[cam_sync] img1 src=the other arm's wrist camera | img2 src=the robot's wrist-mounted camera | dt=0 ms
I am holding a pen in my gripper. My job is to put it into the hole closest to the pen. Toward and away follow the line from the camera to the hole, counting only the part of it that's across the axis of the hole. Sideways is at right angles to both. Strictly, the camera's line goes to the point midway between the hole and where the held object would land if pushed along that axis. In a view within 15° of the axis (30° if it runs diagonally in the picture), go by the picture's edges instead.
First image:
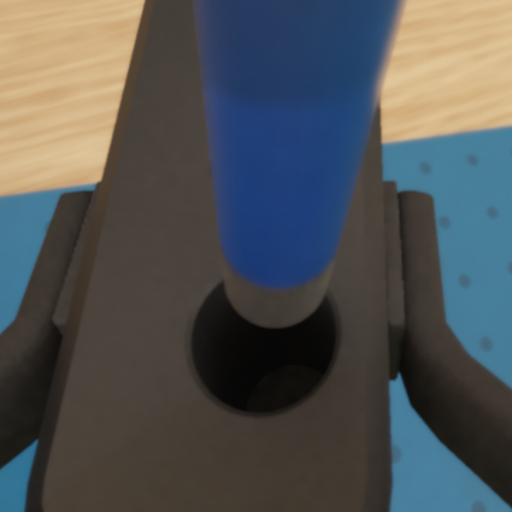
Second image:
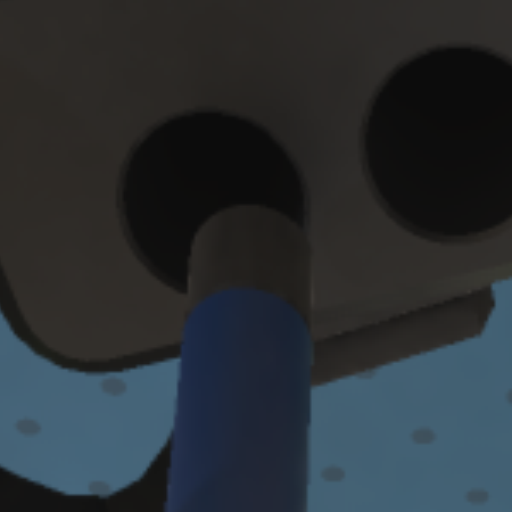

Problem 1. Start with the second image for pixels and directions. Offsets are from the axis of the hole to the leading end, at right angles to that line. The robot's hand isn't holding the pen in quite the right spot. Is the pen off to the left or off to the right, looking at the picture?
It's off to the right.
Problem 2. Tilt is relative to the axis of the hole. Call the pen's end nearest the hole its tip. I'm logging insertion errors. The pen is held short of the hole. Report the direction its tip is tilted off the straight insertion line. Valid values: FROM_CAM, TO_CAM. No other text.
TO_CAM
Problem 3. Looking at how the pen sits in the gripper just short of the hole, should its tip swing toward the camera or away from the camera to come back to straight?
Its tip should swing 7° away from the camera.
